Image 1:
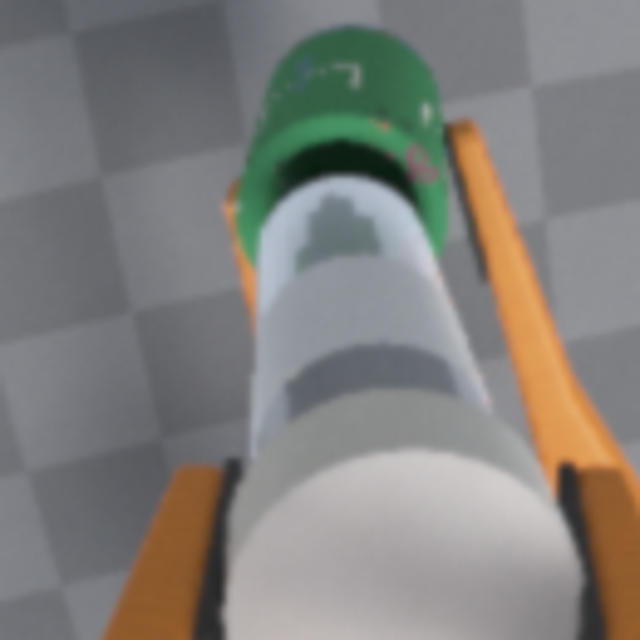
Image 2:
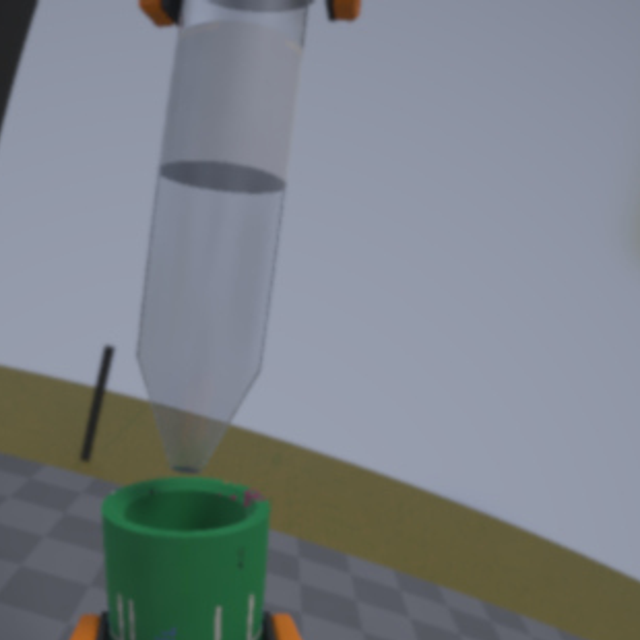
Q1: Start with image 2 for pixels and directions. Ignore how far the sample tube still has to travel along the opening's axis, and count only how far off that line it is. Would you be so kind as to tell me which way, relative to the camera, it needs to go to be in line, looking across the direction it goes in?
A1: Toward the camera
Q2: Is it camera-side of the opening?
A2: No.
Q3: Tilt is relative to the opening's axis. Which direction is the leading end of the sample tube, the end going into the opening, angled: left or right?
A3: left
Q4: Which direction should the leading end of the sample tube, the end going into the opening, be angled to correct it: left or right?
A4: right
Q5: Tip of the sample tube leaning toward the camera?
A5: Yes
